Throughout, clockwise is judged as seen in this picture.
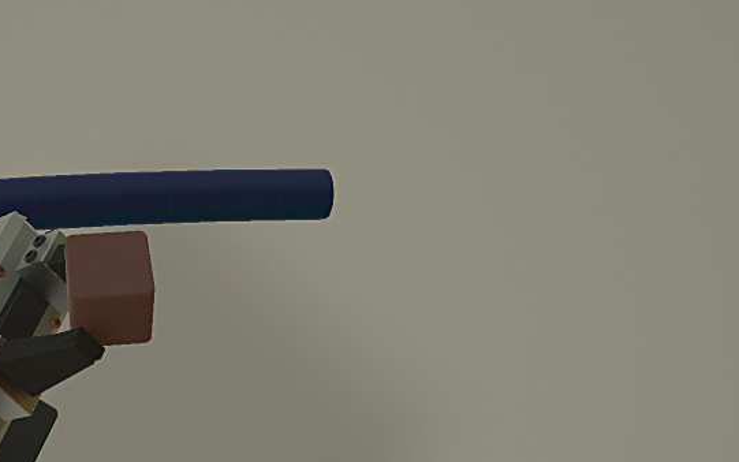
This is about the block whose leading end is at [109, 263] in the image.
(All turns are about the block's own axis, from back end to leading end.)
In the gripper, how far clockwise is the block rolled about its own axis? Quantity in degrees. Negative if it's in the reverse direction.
-27
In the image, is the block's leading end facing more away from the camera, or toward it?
toward
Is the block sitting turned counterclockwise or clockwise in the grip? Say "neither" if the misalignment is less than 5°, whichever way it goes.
counterclockwise
